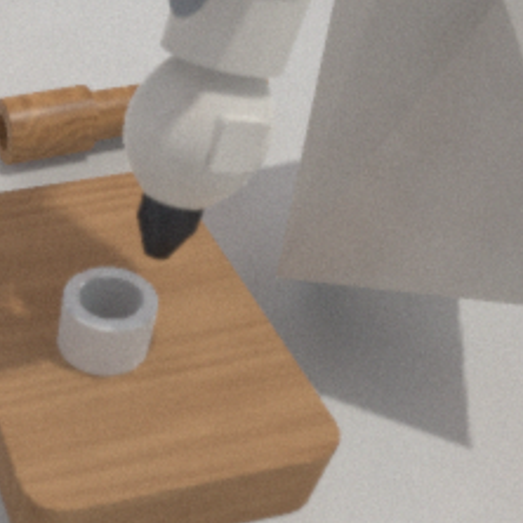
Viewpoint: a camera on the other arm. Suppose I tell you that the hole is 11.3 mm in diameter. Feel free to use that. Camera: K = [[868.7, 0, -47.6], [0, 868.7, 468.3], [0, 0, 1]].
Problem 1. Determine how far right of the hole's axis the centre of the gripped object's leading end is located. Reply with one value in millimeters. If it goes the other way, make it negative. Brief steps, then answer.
Tip at [155, 254], hole at [110, 296]
Gap along the axis ≈ 11.0 mm
Pushed straight in, it lands at [144, 305]
Its miss has a component of 34.9 px right
Scale that way ≈ 5.83 px/mm
Offset = 34.9 / 5.83 = 6.0 mm
=> 6.0

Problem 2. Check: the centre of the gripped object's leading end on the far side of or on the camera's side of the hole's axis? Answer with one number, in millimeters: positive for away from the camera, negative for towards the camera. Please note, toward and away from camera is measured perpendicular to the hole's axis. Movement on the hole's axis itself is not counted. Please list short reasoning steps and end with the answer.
Tip at [155, 254], hole at [110, 296]
Gap along the axis ≈ 11.0 mm
Pushed straight in, it lands at [144, 305]
Its miss has a component of 3.1 px towards the camera
Scale that way ≈ 3.87 px/mm
Offset = 3.1 / 3.87 = 0.8 mm
=> -0.8

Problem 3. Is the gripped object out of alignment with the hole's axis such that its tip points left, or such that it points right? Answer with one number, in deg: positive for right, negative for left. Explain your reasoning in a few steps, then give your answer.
Tip at [155, 254]
30 mm back along its center line: [220, 59]
If it were straight, that would be at [195, 76]
The difference has a component of 23.6 px right
At about 7.39 px/mm, that's 23.6 / 7.39 = 3.2 mm
Its upper end leans asin(3.2 / 30) = 6° that way, so its tip points left
=> -6

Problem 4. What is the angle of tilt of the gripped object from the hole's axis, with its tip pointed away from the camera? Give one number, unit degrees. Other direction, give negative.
-15

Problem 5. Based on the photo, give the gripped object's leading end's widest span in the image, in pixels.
26 px

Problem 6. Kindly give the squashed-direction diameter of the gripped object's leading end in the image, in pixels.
10 px

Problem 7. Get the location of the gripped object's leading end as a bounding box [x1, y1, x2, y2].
[143, 248, 168, 260]

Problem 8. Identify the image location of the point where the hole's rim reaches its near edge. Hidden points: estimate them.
[106, 318]

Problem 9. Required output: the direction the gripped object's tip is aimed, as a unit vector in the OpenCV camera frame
[-0.16, 0.76, 0.63]

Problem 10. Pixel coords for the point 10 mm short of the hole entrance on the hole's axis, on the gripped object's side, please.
[119, 250]
